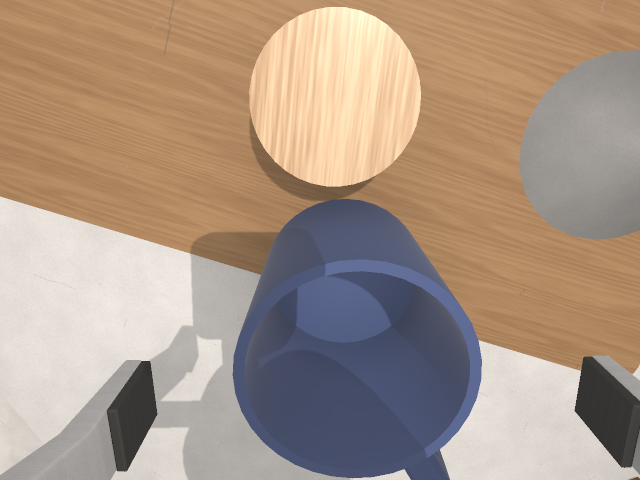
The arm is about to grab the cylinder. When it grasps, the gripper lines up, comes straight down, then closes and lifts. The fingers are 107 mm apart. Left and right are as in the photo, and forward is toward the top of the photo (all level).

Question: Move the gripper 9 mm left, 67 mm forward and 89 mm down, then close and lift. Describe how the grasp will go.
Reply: It's held firmly, and lifts cleanly.
